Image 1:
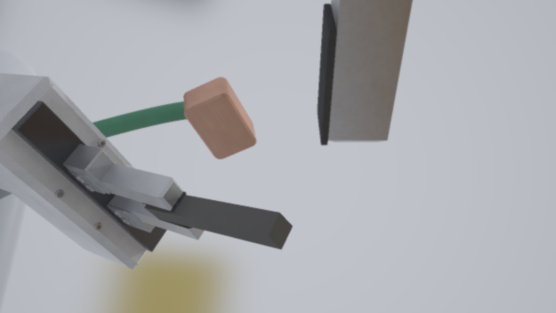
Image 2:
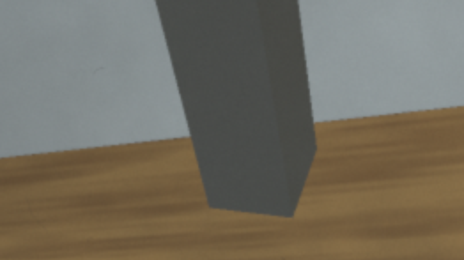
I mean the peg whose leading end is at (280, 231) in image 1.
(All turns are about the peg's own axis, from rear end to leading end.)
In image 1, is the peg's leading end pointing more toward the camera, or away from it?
Toward
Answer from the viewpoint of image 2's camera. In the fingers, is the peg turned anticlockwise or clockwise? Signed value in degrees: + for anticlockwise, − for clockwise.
-4
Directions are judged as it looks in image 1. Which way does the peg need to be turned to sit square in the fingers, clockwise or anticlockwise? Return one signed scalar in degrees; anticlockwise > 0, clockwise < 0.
-4
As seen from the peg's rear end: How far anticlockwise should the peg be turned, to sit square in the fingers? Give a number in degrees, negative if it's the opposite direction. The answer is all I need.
+4
